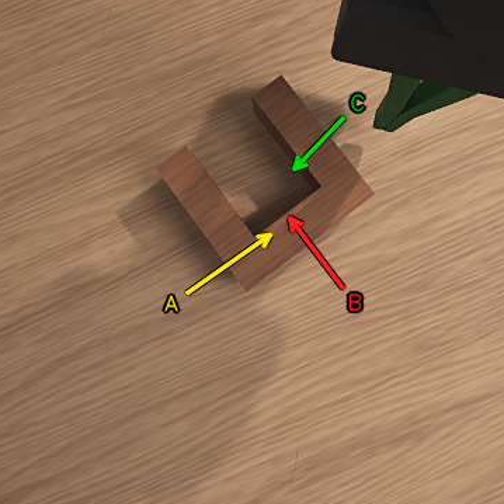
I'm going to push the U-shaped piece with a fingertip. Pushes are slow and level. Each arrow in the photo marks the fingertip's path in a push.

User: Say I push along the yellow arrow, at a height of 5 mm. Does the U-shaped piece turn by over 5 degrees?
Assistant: Yes.
